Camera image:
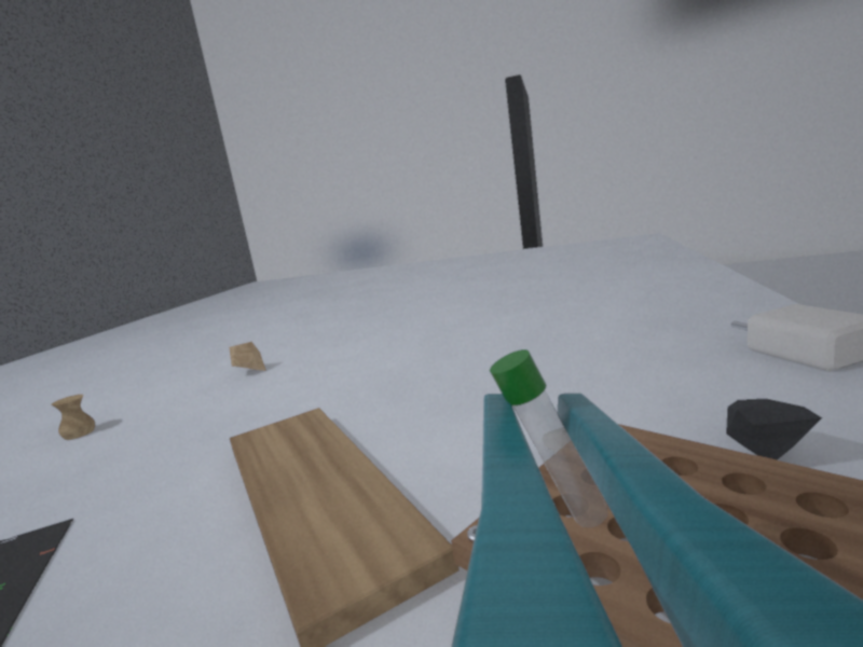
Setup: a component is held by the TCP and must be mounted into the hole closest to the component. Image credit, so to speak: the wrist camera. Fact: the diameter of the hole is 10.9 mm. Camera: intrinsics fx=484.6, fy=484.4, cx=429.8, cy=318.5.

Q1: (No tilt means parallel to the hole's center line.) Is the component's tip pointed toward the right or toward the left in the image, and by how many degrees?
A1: Toward the right, 20°
